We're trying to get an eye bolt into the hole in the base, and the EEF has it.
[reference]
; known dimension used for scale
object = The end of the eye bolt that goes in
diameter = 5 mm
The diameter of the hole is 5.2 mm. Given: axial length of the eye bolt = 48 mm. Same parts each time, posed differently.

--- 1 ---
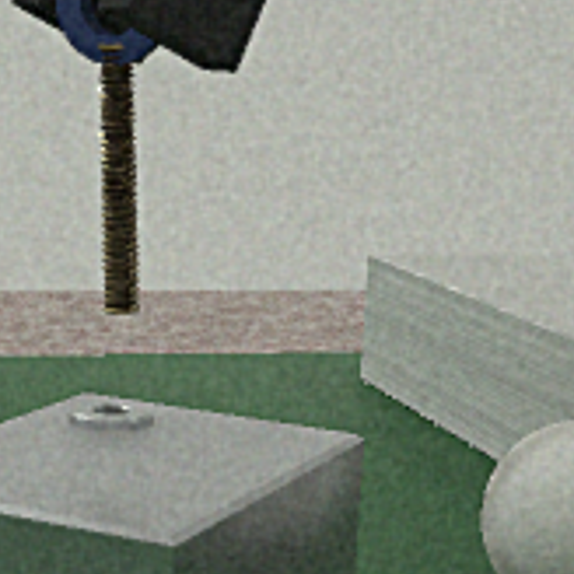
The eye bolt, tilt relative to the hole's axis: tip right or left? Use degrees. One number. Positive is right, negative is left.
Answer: +3

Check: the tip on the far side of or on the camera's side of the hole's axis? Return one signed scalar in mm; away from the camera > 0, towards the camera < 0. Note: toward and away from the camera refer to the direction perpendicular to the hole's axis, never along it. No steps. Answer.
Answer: +1.2

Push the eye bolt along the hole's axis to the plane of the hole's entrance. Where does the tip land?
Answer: (118, 407)

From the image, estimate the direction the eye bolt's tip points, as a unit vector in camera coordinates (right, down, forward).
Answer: [0.02, 0.97, 0.26]

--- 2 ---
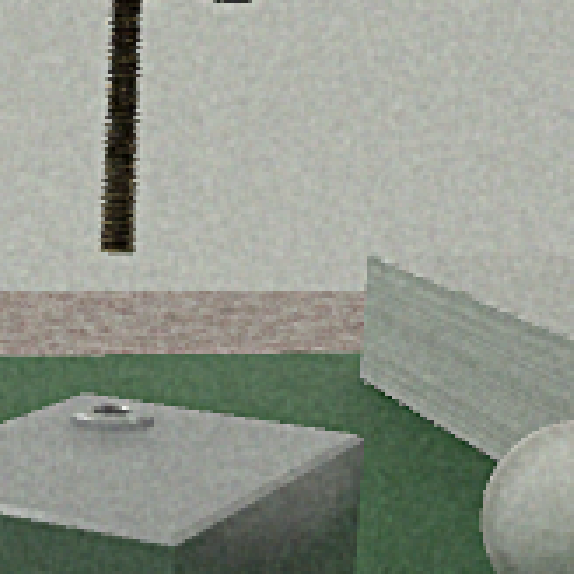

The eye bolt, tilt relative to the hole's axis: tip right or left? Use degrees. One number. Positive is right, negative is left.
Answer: 0

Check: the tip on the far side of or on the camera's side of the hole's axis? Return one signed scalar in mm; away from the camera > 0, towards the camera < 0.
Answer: 0.0

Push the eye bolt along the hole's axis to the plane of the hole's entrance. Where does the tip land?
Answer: (111, 409)

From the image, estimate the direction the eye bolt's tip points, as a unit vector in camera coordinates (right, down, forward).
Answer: [-0.04, 0.97, 0.22]

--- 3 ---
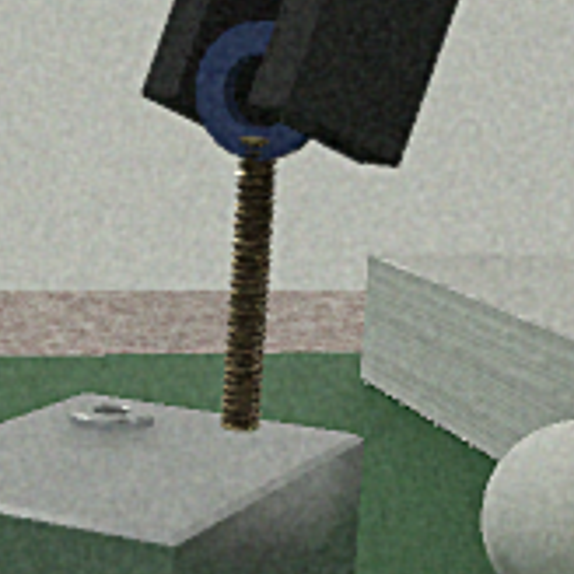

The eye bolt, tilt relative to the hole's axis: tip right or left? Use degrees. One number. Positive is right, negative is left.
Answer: -1

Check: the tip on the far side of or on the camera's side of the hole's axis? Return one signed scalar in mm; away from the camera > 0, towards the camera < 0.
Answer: -22.3

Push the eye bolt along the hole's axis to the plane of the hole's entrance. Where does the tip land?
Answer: (238, 457)

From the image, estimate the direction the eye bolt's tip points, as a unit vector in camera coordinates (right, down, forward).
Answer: [-0.05, 0.97, 0.23]

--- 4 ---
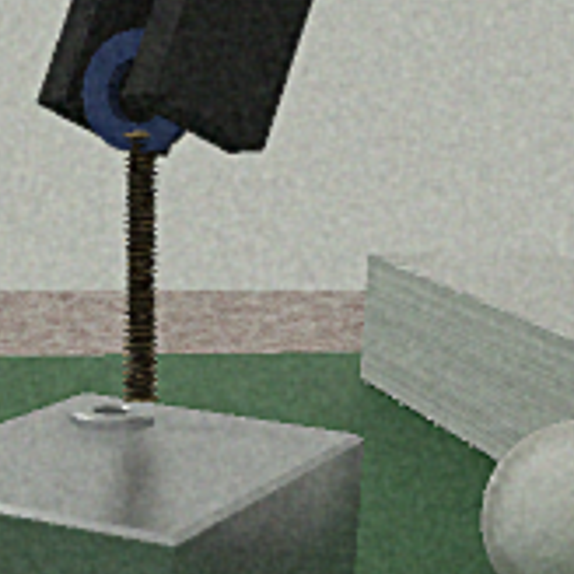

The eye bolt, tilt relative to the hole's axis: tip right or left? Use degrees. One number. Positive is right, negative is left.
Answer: +2

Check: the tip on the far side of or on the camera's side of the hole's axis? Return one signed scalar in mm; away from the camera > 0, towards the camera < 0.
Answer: -3.1

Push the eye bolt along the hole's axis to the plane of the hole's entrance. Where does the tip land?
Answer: (139, 416)

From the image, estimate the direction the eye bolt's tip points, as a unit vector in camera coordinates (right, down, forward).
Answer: [0.00, 0.99, 0.10]

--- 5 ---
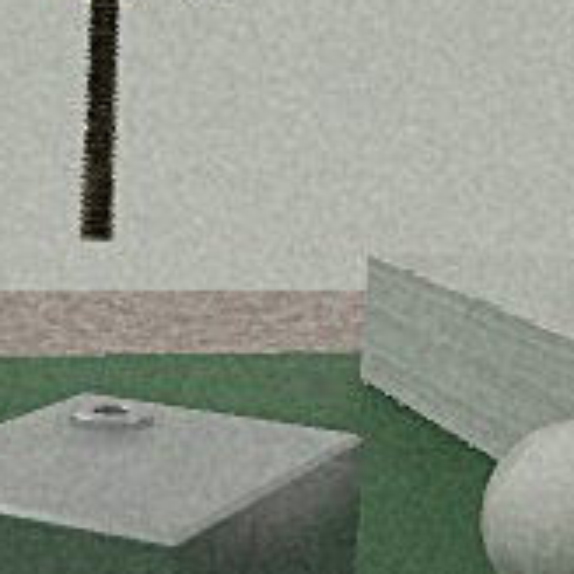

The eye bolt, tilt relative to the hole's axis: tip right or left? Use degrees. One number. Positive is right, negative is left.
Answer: 0

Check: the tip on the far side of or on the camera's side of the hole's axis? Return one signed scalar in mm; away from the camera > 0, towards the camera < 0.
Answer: +1.6

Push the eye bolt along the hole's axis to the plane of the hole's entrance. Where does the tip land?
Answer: (90, 405)

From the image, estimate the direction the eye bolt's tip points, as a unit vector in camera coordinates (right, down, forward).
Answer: [-0.04, 0.97, 0.22]

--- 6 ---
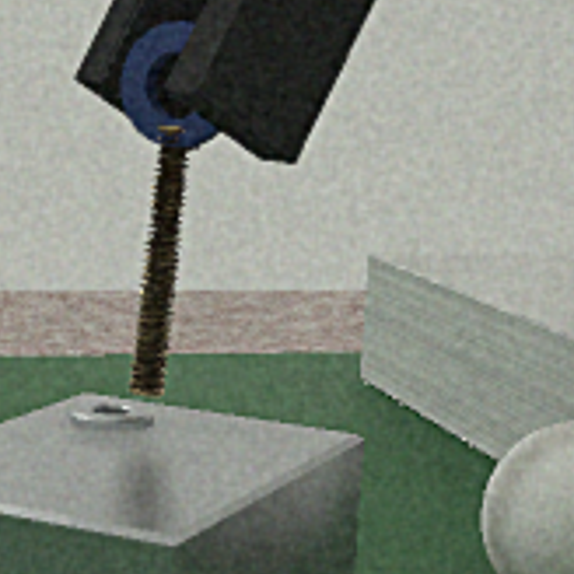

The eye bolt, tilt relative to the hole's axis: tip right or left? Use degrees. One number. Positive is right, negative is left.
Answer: -4

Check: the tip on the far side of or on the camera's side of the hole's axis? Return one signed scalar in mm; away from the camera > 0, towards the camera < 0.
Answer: -3.1

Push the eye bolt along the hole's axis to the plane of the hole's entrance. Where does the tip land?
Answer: (145, 416)

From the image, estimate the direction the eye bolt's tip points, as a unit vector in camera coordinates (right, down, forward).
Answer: [-0.11, 0.98, 0.17]

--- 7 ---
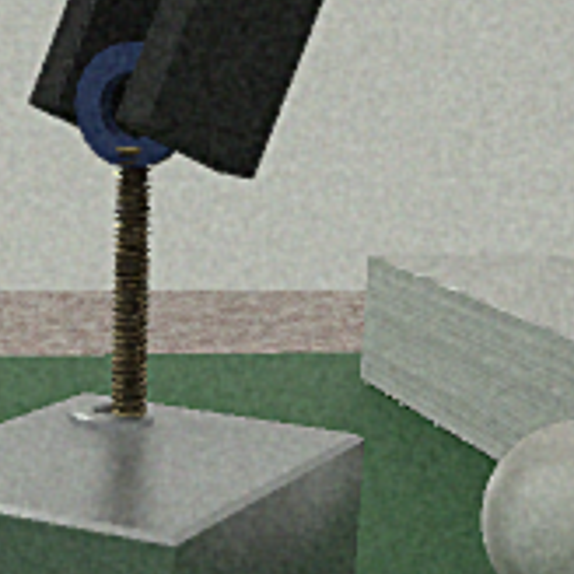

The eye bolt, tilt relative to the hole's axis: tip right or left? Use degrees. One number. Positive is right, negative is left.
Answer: +1

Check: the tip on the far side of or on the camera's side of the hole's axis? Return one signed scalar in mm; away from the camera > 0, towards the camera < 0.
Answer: -3.1

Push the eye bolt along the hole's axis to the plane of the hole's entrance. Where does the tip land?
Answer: (128, 415)

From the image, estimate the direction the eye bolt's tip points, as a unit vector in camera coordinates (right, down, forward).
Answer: [-0.02, 0.98, 0.20]

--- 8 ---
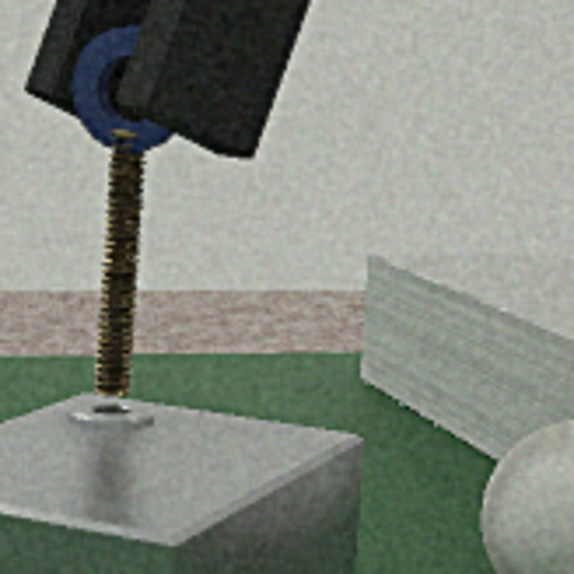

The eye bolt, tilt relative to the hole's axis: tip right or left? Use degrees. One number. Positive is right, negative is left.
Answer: -2

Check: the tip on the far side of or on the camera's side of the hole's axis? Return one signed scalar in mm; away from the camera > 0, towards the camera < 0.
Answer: 0.0

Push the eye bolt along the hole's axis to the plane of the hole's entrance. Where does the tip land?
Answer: (111, 409)

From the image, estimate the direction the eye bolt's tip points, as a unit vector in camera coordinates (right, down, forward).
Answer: [-0.06, 0.97, 0.25]
